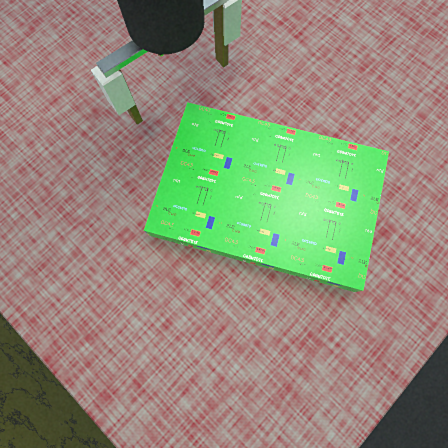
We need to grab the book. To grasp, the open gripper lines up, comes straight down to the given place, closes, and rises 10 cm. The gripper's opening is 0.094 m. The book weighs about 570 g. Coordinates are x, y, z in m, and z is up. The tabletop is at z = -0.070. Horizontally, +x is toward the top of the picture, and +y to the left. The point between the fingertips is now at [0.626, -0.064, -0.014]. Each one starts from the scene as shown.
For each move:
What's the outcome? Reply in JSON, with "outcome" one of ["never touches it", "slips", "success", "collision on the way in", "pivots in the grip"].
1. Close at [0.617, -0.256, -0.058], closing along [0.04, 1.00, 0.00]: {"outcome": "never touches it"}
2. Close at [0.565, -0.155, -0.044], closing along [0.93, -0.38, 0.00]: {"outcome": "never touches it"}
